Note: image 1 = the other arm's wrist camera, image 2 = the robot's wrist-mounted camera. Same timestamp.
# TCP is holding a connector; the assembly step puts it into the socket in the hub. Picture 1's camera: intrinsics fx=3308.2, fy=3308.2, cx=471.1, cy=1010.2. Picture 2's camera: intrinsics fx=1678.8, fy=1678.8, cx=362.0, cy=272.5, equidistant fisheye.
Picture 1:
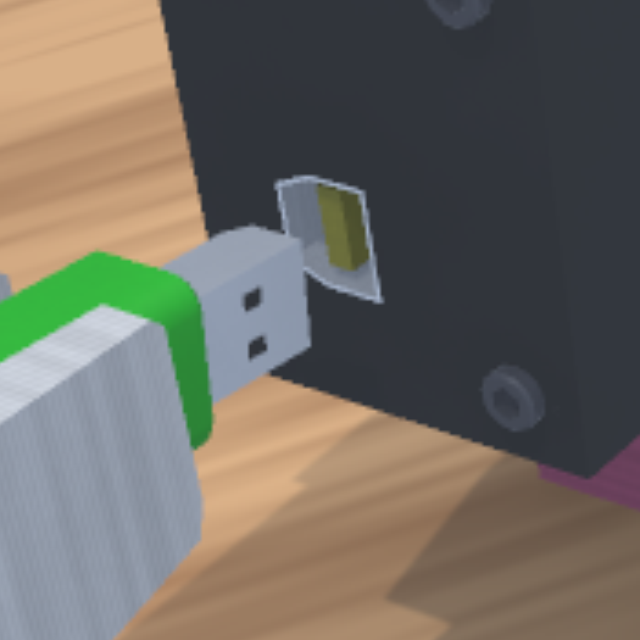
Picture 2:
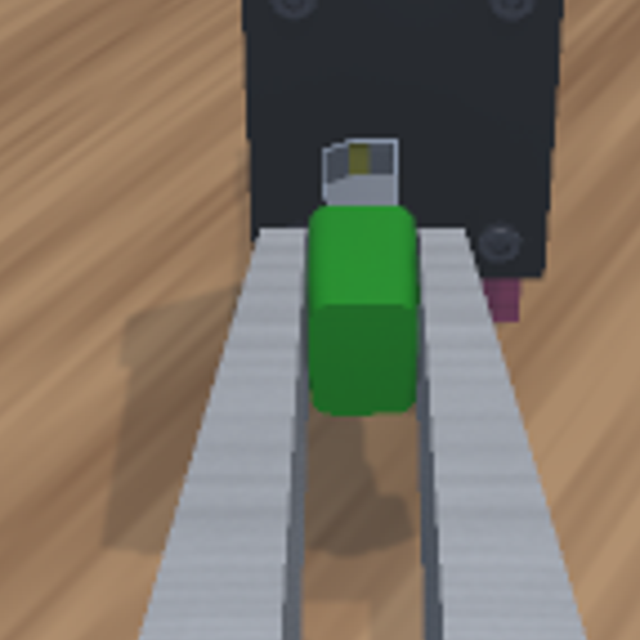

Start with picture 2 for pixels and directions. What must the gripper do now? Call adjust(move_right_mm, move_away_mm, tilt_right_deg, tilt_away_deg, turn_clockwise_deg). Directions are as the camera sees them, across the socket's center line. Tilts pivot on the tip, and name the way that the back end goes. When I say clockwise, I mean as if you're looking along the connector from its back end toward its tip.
adjust(-0.1, 0.0, 0, 7, 0)
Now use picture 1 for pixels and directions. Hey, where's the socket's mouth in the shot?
[327, 234]
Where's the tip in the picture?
[268, 280]
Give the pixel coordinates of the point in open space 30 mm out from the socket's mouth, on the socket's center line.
[42, 449]
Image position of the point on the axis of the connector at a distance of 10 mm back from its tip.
[173, 334]
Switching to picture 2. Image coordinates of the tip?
[360, 207]
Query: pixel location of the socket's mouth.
[359, 174]
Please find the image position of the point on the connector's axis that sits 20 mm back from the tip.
[362, 298]
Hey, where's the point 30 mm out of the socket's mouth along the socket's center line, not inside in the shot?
[359, 341]
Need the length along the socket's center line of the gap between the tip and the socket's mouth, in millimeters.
6.7 mm
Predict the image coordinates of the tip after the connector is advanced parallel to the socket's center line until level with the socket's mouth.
[361, 174]
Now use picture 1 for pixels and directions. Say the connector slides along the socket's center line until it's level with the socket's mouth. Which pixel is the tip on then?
[328, 234]
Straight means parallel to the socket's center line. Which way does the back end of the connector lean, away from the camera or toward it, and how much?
Toward the camera, 5 degrees.
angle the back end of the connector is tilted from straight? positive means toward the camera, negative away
+5°
